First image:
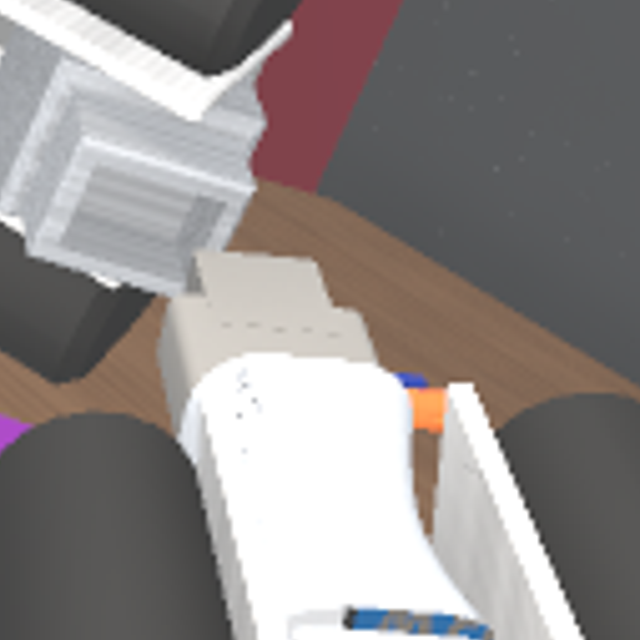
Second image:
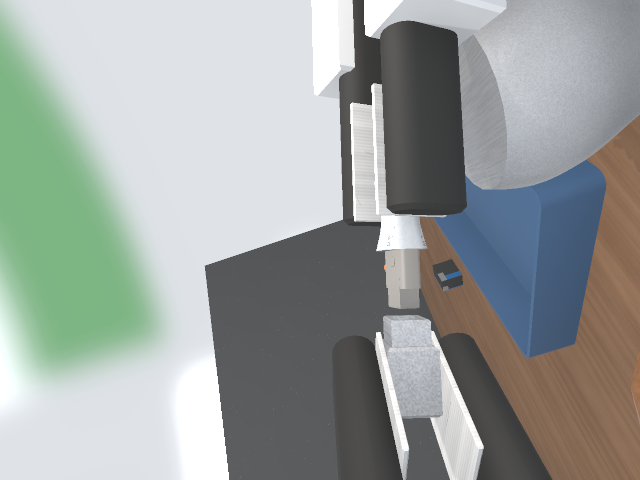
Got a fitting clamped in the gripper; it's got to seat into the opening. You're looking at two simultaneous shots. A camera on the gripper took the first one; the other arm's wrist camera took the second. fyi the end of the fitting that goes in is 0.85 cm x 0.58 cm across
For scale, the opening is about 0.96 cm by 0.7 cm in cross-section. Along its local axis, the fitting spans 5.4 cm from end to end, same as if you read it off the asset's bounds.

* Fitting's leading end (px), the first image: (245, 288)
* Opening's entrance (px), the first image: (141, 224)
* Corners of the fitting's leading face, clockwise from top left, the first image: (195, 248), (311, 259), (294, 326), (180, 316)
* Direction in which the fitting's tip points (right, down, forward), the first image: [-0.04, -0.42, 0.91]
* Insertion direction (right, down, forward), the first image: [-0.04, -0.42, 0.91]
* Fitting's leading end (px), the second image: (403, 307)
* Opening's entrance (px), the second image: (405, 317)
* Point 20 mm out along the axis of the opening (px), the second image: (402, 243)
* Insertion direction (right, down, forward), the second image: [0.03, 1.00, -0.08]
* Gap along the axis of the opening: 2 mm
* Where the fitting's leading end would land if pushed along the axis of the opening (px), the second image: (404, 314)
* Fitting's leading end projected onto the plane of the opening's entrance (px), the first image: (240, 271)
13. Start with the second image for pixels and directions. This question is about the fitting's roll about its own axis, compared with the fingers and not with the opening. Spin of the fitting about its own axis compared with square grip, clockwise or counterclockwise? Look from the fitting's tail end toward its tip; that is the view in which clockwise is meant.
Clockwise
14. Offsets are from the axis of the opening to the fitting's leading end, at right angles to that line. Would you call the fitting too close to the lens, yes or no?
No
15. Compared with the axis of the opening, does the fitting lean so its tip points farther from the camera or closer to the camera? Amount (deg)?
0°
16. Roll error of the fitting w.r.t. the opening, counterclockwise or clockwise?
Counterclockwise
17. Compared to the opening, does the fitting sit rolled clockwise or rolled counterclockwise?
Counterclockwise
